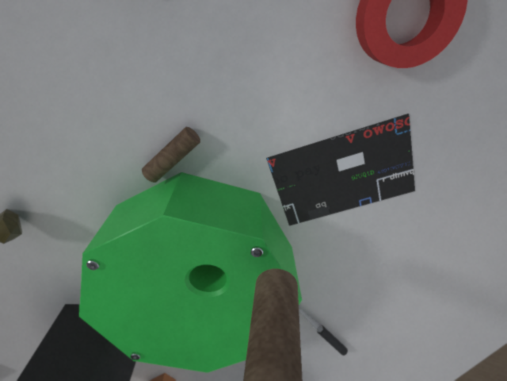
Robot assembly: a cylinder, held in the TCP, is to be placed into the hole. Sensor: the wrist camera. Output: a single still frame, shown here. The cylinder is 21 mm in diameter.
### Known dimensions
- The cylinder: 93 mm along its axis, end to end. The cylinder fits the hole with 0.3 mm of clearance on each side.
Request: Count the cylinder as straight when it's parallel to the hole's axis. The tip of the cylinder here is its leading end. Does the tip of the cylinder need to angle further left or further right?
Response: Further left
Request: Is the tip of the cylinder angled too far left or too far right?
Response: Too far right
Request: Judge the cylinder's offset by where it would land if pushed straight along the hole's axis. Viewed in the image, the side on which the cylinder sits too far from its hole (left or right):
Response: Right
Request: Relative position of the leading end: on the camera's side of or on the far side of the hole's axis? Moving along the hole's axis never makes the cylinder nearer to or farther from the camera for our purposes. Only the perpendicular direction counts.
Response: Camera's side
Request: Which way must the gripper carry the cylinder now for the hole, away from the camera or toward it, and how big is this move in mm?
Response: Away from the camera, 14 mm.
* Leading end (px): (276, 285)
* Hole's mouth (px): (207, 281)
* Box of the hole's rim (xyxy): [188, 267, 226, 294]
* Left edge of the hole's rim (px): (188, 280)
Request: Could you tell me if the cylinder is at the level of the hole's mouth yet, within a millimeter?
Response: No
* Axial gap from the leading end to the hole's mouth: 15 mm
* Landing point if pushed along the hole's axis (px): (274, 263)
